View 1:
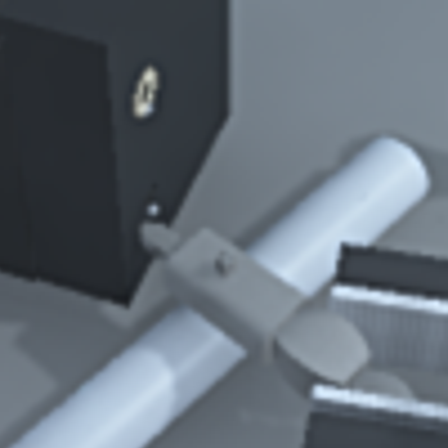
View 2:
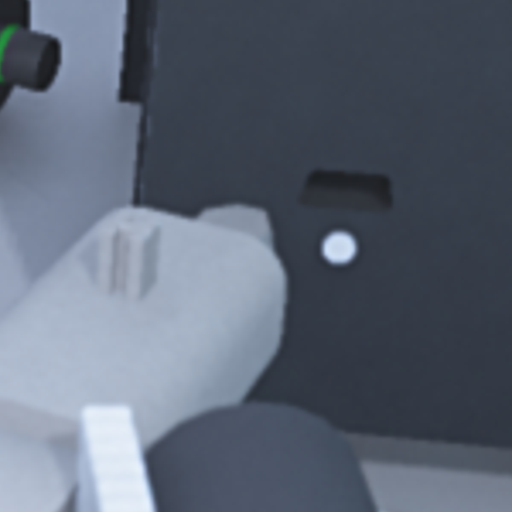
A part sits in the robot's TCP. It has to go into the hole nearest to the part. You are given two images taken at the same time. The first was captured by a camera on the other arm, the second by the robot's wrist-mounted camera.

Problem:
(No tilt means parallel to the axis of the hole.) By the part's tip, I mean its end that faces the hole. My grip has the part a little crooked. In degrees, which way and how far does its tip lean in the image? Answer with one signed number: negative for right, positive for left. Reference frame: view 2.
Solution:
-21°
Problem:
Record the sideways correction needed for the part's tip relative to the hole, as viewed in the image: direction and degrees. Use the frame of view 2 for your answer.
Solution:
Left, 21°
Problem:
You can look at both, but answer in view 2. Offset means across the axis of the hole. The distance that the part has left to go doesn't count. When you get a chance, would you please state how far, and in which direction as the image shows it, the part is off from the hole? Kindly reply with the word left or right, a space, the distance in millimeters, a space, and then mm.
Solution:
left 6 mm
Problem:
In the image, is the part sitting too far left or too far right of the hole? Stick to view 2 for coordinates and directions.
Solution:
Left
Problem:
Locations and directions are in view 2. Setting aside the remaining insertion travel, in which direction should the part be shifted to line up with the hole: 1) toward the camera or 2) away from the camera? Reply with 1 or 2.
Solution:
1
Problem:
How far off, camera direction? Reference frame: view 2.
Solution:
1 mm too far from the camera.
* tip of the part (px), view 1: (143, 227)
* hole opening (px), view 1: (151, 196)
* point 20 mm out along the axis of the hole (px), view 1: (249, 225)
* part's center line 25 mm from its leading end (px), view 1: (241, 298)
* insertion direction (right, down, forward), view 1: [-0.94, -0.27, 0.21]
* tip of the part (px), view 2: (250, 214)
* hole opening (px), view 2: (347, 191)
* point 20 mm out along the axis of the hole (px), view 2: (360, 347)
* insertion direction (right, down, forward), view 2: [0.18, -0.51, 0.84]
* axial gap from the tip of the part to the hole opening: 1 mm
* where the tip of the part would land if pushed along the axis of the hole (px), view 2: (250, 209)
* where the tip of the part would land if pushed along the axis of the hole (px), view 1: (139, 225)
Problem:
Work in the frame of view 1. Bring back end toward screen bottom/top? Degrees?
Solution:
Toward screen top, 17°
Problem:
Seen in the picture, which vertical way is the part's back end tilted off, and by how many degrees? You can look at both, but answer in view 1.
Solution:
Down, 17°
